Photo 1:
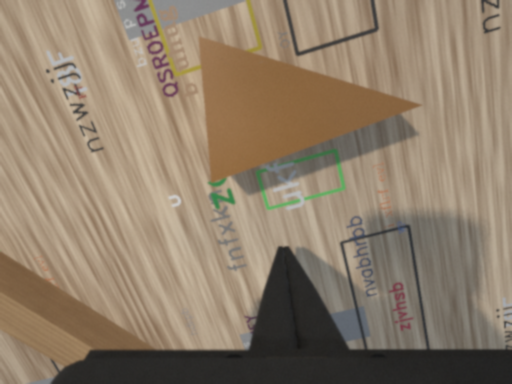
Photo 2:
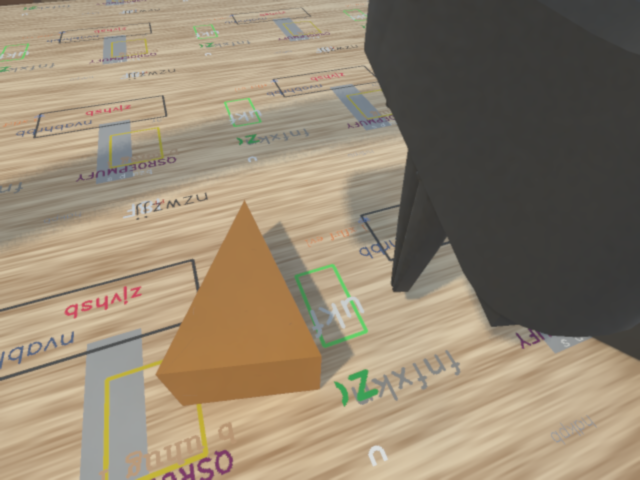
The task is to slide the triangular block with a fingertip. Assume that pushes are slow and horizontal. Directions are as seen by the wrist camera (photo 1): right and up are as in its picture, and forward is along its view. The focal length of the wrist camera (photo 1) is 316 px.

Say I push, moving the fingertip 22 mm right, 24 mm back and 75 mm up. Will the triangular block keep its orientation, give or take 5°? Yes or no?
No

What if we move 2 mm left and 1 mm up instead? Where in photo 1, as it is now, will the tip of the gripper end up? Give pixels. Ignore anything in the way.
[279, 249]

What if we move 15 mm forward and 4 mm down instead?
[280, 253]
